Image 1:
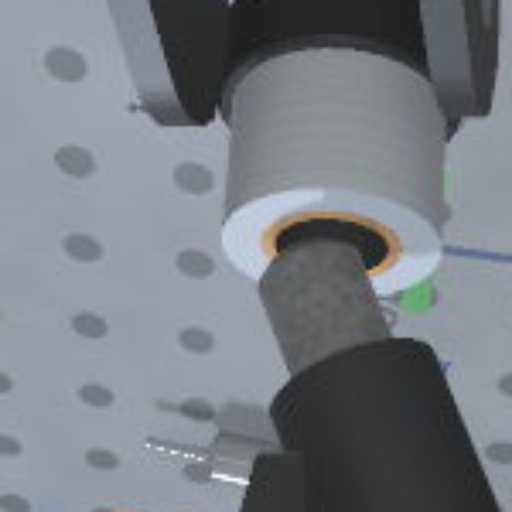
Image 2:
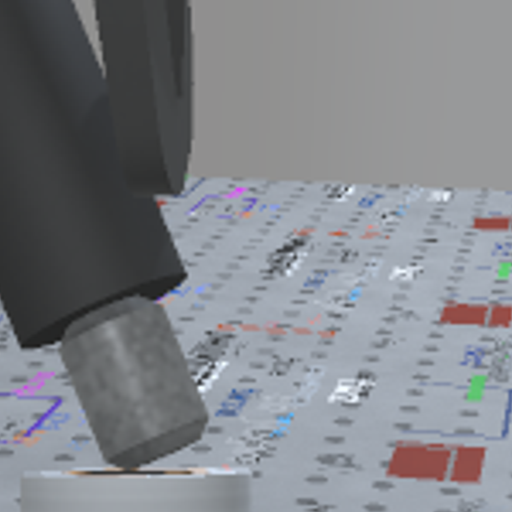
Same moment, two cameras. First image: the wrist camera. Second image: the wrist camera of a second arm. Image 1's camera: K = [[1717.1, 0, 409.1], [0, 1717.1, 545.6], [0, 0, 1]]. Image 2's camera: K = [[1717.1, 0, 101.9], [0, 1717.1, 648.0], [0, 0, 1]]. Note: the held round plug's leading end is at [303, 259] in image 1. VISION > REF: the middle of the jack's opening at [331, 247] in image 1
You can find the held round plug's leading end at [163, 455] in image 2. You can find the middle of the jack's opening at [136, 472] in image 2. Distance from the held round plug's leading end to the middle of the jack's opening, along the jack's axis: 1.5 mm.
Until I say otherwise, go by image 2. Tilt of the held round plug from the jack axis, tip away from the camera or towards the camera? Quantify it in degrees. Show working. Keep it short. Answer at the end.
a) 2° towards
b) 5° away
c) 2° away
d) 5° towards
If it were straight, the held round plug would be seen about 88° from end-on
It's seen about 93° from end-on
Its rear end leans 93 - 88 = 5° away from the camera, so its tip points towards the camera
Answer: d

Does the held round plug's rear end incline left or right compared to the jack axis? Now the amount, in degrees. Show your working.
Tip at [163, 455]
30 mm back along its center line: [34, 148]
If it were straight, that would be at [159, 115]
The difference has a component of 126.3 px left
At about 11.17 px/mm, that's 126.3 / 11.17 = 11.3 mm
Its rear end leans asin(11.3 / 30) = 22° that way, so its tip points right
Answer: left, 22°

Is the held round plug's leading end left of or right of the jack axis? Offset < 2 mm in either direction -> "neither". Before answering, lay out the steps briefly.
Tip at [163, 455], jack at [136, 472]
Gap along the axis ≈ 1.5 mm
Pushed straight in, it lands at [163, 472]
Its miss has a component of 27.9 px right
Scale that way ≈ 10.95 px/mm
Offset = 27.9 / 10.95 = 2.5 mm
Answer: right

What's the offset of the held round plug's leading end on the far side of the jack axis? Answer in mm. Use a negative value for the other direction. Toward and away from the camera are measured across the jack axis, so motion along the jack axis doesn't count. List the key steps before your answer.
Image 2: tip at [163, 455], jack at [136, 472]
Image 1: tip at [303, 259], jack at [331, 247]
Let g be the gap along the axis, d the offset away from image 2's camera, and s the offset to the right in image 2
s ≈ 2.6 mm
In image 2 it looks 1.5 mm out along the axis: 1.0 g + 0.04 d = 1.5
In image 1 it looks 1.4 mm out along the axis: 0.87 g + 0.47 d + 0.12 s = 1.4
Solving: g = 1.5 mm, d = -0.5 mm
Answer: -0.5
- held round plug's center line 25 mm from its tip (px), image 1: [394, 488]
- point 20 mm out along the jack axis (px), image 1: [320, 438]
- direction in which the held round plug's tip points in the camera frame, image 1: [-0.35, -0.89, 0.30]
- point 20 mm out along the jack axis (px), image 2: [132, 249]
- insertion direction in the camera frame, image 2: [0.02, 0.99, 0.14]
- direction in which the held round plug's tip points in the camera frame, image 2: [0.39, 0.92, 0.04]
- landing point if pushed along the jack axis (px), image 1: [304, 245]
